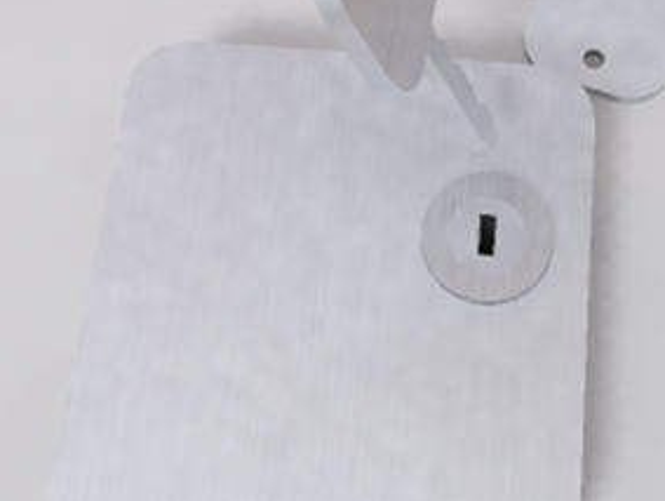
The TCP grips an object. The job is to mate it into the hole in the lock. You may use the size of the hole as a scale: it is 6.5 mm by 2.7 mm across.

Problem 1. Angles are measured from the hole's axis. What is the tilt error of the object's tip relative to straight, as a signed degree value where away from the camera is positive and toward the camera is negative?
-15.6°

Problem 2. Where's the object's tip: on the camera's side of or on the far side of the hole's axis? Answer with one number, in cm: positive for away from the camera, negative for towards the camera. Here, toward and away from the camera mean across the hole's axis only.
0.90

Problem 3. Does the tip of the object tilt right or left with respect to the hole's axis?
right

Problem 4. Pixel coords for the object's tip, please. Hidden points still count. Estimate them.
(490, 143)

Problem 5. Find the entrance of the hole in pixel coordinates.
(487, 235)

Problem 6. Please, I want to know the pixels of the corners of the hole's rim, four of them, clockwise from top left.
(479, 213), (497, 215), (494, 256), (476, 255)

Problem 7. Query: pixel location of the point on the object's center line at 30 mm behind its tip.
(408, 14)

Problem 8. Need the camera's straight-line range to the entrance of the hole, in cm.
21.9 cm

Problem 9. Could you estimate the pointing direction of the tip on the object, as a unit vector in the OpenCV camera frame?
[0.41, 0.63, 0.66]

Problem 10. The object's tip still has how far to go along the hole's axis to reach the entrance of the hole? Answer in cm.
1.53 cm

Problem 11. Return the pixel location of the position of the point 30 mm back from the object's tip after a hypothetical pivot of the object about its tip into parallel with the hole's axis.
(491, 59)
